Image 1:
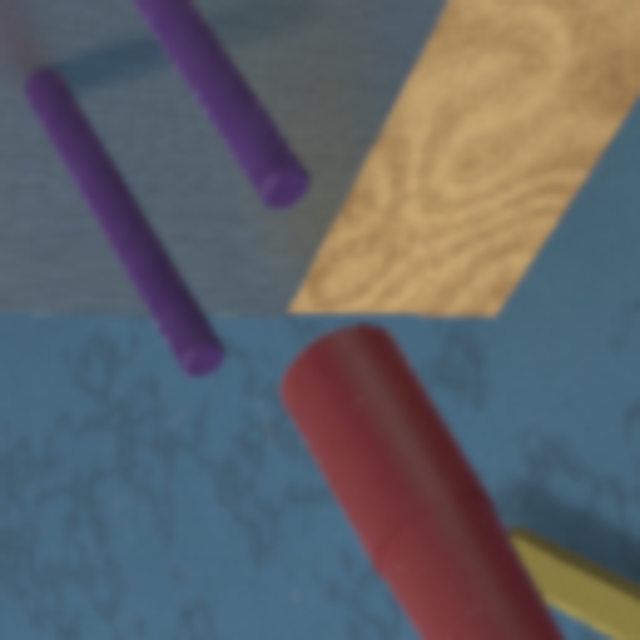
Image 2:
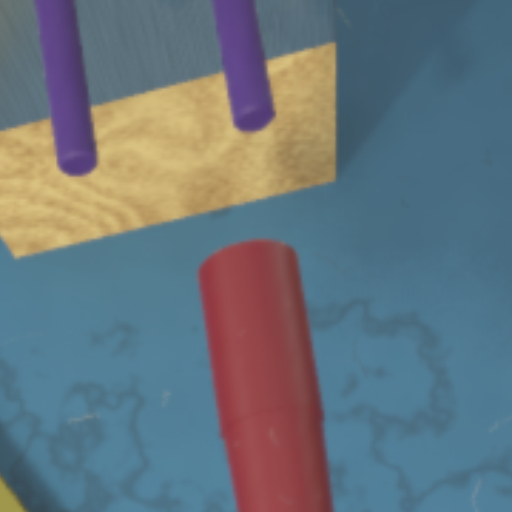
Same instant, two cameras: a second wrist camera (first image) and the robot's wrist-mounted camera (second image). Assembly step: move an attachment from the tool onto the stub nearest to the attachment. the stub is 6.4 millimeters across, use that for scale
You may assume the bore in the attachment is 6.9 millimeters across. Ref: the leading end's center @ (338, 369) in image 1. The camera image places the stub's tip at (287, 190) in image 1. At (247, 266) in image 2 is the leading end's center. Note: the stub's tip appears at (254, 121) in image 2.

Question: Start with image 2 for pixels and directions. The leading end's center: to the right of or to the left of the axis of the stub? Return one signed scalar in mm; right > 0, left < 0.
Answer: -4.6

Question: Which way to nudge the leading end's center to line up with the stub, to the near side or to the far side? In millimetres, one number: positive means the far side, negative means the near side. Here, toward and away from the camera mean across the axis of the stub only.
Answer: 4.1

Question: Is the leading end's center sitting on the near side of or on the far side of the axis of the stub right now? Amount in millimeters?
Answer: near side, 4.1 mm

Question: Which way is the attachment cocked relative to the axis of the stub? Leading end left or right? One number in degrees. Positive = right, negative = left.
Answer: 1

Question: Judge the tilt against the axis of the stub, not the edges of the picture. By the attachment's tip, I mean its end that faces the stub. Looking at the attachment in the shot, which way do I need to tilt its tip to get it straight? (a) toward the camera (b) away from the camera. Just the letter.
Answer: a

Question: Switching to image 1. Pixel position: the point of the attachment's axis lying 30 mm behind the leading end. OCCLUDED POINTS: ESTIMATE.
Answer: (462, 583)

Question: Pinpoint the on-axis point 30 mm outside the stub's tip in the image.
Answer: (410, 376)

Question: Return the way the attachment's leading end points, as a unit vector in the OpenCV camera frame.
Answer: [-0.44, -0.81, 0.39]

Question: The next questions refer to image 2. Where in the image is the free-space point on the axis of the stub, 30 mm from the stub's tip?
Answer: (288, 309)

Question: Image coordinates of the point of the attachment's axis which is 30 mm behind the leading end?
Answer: (278, 468)

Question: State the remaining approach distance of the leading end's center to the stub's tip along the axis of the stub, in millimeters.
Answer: 24.1 mm

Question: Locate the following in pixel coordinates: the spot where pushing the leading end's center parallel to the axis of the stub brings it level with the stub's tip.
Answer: (220, 113)

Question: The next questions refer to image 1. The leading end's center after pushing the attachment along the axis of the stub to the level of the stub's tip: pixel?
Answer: (244, 221)
